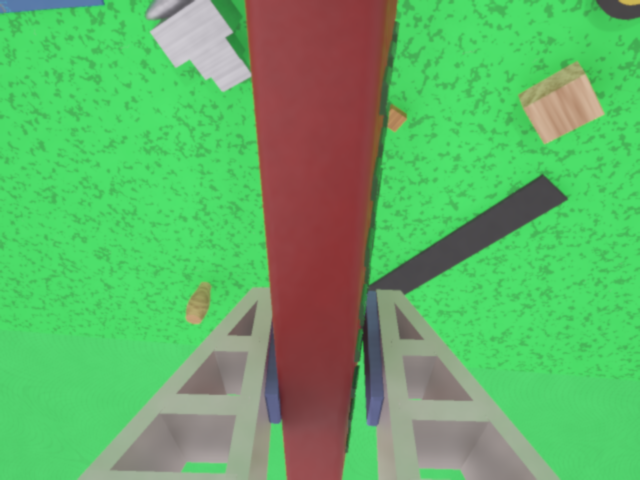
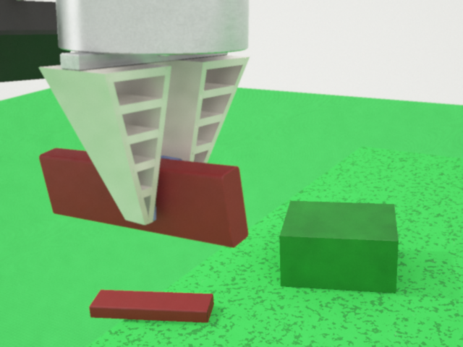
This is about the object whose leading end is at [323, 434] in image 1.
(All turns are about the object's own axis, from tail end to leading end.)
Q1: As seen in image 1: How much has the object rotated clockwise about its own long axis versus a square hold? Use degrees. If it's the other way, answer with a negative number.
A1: 9
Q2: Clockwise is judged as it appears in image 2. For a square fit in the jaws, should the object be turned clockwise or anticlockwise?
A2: clockwise
